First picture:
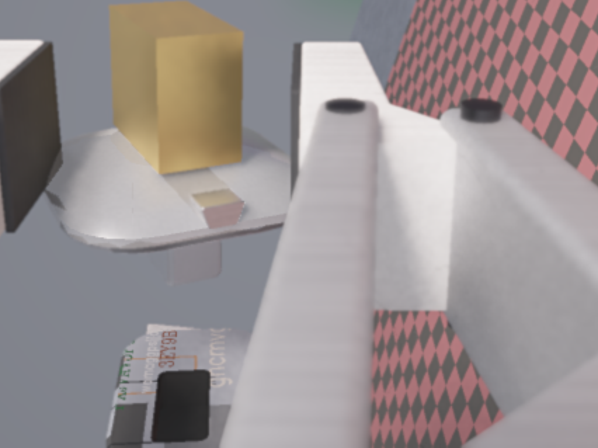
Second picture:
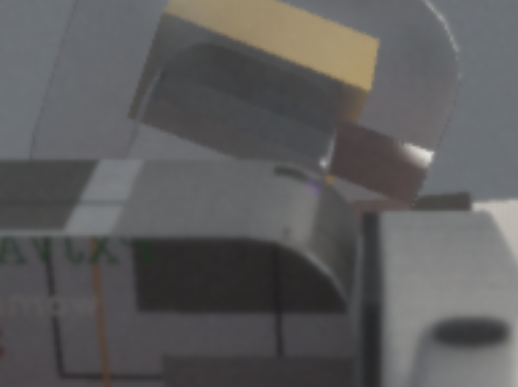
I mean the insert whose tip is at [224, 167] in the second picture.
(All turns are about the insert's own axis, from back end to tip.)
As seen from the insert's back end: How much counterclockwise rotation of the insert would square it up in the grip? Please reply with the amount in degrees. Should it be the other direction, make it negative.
-27

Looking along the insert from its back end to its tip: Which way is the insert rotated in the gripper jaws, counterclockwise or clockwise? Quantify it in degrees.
counterclockwise, 27°

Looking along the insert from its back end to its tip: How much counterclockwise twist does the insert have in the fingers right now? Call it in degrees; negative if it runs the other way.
27
